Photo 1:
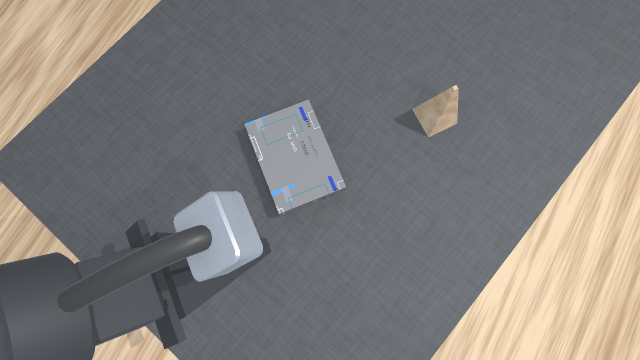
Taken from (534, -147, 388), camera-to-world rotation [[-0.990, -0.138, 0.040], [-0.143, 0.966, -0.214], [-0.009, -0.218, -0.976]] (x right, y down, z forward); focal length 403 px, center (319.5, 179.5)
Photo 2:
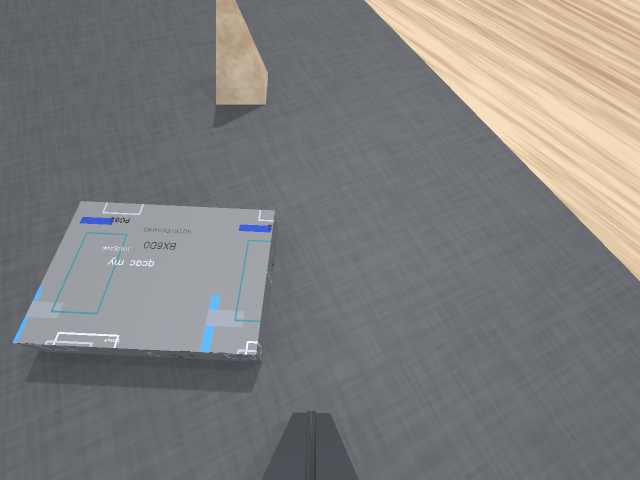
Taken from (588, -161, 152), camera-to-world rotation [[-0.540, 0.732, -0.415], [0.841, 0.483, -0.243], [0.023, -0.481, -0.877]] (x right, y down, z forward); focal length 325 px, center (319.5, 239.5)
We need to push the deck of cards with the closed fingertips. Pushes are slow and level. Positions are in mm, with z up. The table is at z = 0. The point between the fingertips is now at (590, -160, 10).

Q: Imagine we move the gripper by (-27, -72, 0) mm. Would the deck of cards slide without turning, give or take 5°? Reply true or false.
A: false

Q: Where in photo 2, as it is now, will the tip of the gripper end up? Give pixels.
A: (213, 272)

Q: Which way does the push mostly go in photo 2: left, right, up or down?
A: up

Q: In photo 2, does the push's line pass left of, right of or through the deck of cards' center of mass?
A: Right of it

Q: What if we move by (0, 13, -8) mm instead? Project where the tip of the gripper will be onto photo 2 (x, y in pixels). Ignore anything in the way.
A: (339, 443)
